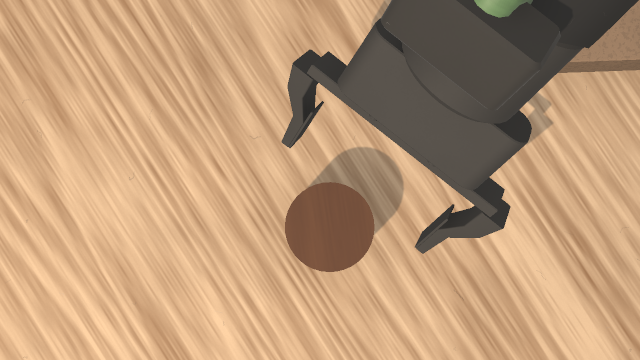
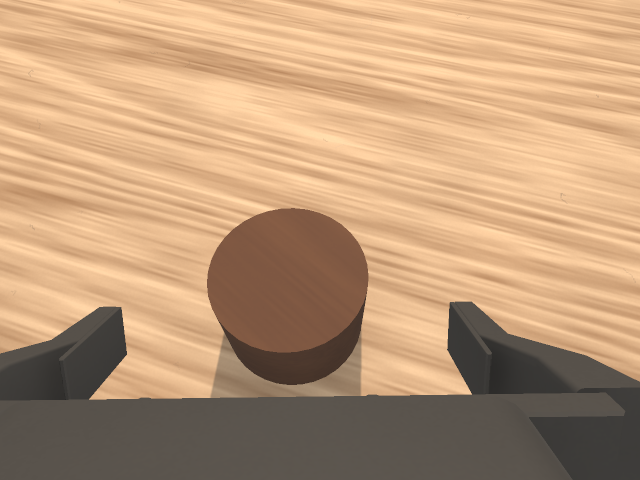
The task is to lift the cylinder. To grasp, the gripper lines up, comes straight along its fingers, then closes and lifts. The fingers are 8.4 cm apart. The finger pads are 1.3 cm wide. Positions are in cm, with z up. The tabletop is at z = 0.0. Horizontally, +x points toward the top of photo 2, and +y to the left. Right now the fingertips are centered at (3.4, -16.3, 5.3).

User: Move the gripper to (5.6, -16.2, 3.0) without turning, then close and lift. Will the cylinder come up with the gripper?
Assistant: Yes.

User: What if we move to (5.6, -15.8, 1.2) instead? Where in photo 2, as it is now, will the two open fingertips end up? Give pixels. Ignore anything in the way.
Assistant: (166, 311) and (401, 308)

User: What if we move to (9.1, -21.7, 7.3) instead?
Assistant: (330, 113) and (627, 108)

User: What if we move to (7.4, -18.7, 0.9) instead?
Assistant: (251, 271) and (472, 268)

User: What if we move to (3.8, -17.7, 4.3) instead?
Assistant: (191, 328) and (489, 324)

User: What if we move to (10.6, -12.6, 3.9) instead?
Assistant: (80, 157) and (311, 153)

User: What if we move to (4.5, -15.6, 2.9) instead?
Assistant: (139, 323) and (407, 319)
